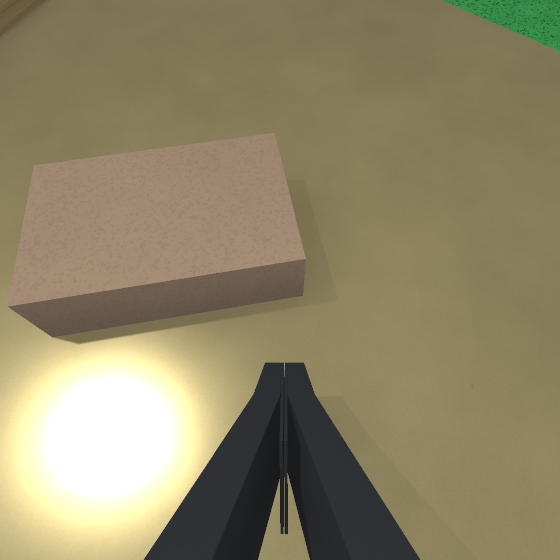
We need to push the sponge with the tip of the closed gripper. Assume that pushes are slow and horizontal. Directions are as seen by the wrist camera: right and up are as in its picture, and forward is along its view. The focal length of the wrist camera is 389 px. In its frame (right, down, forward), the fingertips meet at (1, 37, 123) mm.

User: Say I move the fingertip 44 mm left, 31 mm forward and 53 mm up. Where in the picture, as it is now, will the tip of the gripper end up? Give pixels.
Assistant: (171, 240)

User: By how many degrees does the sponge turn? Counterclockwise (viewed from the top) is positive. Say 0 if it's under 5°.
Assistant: 0

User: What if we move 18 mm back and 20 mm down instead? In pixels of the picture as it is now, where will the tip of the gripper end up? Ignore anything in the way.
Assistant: (285, 490)
